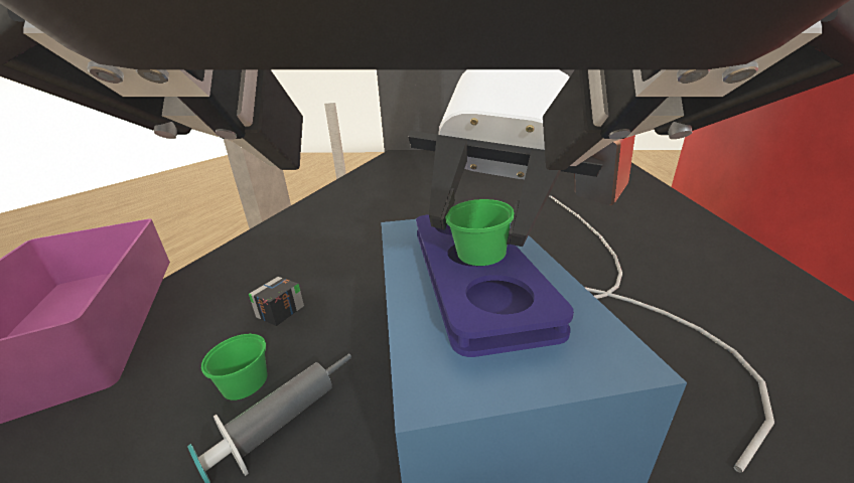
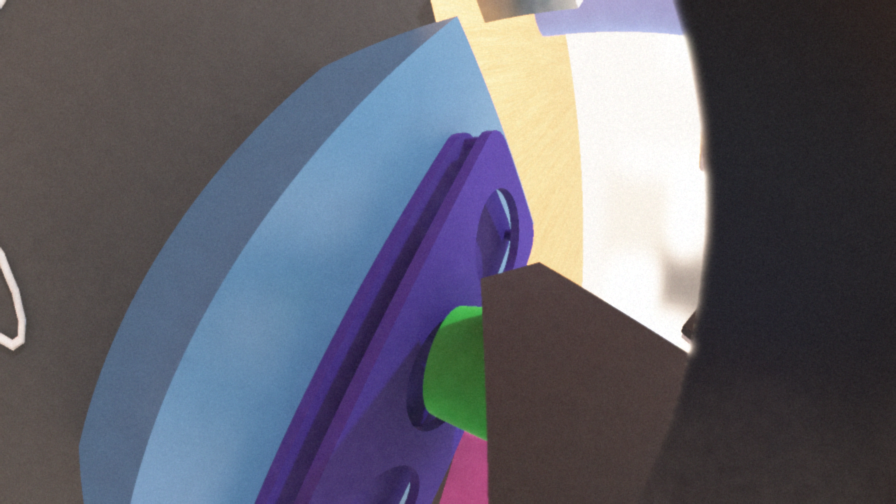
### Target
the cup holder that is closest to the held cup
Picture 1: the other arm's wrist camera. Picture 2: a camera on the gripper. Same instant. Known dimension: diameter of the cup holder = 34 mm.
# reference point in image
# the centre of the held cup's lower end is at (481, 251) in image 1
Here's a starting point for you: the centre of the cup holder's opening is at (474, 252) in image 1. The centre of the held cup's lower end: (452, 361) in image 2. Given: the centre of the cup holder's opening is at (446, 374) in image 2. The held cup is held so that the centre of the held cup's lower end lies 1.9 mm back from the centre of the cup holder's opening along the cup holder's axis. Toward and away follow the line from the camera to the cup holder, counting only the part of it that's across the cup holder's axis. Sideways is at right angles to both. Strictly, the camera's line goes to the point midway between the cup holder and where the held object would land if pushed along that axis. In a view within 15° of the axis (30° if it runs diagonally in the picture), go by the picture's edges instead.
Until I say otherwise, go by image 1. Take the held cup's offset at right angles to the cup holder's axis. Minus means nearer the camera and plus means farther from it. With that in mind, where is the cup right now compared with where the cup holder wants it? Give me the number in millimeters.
-2.0 mm
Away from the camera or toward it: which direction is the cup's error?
Toward the camera.
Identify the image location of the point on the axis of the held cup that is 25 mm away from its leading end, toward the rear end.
(479, 216)
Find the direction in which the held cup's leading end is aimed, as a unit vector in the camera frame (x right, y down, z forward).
[0.14, 0.87, 0.47]
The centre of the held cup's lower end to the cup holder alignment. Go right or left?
Left
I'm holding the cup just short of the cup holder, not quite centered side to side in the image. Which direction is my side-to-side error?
Rightward.
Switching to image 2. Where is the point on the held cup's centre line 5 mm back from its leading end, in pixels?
(469, 366)
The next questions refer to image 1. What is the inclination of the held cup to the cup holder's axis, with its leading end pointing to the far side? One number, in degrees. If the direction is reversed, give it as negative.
+5
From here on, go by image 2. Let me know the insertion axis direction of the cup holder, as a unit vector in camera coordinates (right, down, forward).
[-0.84, -0.11, 0.53]
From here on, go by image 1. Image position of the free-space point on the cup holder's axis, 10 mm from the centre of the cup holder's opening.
(474, 238)
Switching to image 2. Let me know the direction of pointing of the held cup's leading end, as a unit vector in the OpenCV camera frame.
[-0.90, -0.12, 0.43]
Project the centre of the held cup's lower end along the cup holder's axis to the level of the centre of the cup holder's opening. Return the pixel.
(445, 359)
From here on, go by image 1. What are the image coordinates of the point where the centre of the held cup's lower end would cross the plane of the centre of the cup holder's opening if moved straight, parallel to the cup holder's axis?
(481, 254)
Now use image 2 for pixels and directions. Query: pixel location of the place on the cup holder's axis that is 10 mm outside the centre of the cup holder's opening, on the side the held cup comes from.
(479, 385)
